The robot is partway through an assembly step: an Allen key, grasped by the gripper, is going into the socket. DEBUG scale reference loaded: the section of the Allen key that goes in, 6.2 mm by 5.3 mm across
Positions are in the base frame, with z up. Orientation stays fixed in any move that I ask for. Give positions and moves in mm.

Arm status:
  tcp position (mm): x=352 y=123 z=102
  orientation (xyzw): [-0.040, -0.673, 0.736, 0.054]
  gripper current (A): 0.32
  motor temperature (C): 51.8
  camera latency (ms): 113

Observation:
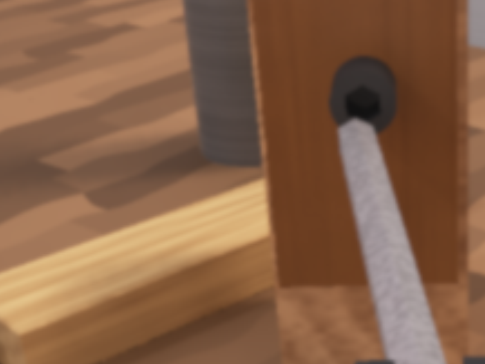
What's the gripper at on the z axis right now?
102 mm
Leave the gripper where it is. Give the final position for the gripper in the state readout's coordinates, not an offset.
x=352 y=123 z=102
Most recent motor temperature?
51.8 C
